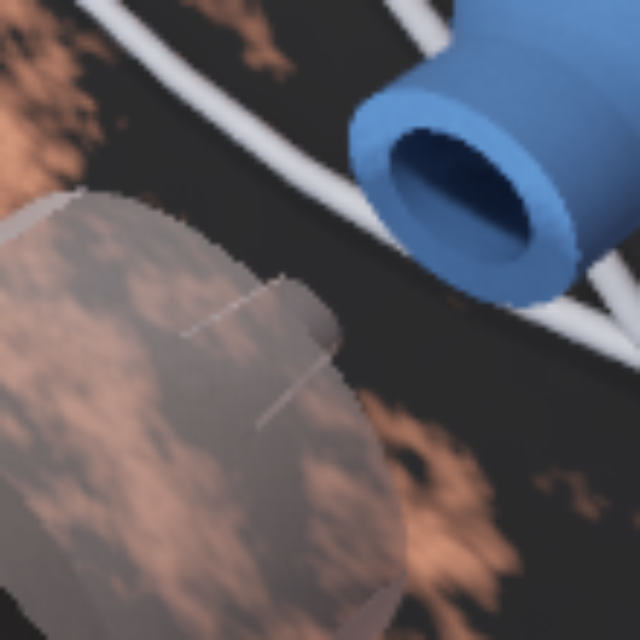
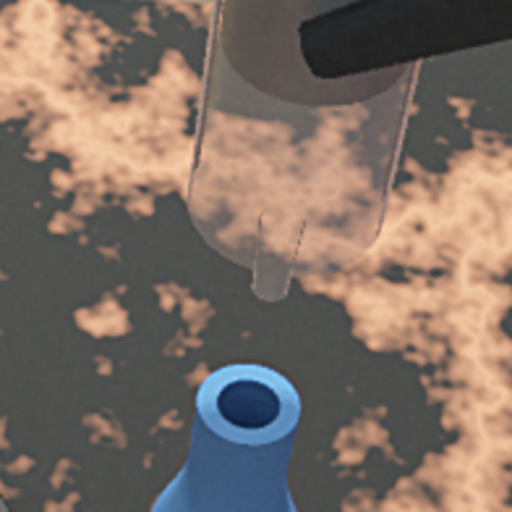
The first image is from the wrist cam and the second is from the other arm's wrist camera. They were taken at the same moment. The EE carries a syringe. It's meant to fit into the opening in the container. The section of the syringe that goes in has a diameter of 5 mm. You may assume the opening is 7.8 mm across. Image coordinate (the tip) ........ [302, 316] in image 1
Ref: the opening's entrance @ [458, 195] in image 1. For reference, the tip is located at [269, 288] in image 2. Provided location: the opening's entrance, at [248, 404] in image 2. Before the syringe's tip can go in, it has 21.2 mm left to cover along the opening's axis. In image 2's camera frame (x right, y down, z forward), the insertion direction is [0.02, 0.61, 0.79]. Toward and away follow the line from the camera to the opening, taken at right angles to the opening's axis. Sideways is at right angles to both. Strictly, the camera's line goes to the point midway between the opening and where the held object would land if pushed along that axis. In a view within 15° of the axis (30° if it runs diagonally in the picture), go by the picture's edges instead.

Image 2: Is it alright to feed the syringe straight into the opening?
Yes. It's lined up and straight, so push it straight in.
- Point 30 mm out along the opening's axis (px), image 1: [229, 373]
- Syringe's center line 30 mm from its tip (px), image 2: [304, 98]
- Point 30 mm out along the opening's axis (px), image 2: [279, 236]
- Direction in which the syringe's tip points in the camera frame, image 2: [0.02, 0.61, 0.79]
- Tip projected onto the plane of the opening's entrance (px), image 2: [248, 404]
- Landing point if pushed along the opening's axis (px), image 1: [458, 195]
